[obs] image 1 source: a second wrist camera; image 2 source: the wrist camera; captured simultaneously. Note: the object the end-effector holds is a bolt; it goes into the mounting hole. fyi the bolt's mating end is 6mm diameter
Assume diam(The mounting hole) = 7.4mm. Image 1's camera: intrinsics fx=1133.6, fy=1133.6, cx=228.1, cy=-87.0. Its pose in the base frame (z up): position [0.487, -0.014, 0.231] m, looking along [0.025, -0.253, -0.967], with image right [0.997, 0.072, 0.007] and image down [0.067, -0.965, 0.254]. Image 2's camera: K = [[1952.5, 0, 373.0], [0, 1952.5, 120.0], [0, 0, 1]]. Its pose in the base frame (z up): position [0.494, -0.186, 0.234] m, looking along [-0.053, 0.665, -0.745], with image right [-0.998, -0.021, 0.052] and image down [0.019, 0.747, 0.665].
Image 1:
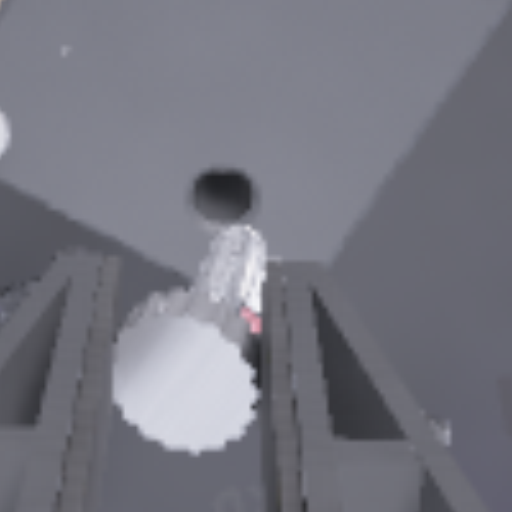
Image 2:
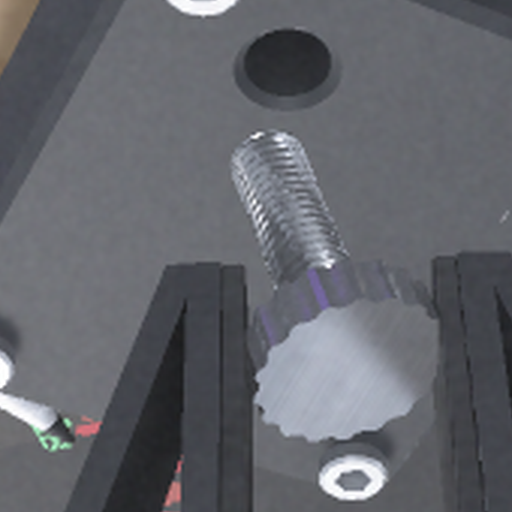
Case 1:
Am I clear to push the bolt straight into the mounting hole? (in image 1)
Not yet. Swing the bolt's back end 14.5° right, pivoting on its tip. Move the bolt 2 mm left. Then push it straight in.
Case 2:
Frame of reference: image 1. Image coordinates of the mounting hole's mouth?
(222, 200)
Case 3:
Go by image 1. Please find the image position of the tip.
(240, 247)
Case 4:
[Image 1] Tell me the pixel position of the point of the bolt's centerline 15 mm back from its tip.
(205, 327)
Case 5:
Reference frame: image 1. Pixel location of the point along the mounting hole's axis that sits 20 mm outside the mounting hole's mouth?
(222, 297)
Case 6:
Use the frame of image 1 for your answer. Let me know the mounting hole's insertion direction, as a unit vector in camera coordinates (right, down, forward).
[-0.01, -0.25, 0.97]
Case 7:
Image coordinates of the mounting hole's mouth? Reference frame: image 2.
(288, 69)
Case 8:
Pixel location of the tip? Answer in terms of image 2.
(265, 157)
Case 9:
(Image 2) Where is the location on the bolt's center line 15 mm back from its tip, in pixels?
(318, 287)
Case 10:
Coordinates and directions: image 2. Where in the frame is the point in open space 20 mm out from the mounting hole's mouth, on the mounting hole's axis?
(293, 240)
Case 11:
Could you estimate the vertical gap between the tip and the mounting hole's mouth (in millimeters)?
10 mm
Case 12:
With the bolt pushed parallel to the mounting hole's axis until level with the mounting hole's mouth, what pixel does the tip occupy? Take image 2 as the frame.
(264, 71)
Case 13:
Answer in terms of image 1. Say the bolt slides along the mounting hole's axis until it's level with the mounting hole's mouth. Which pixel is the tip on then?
(239, 200)
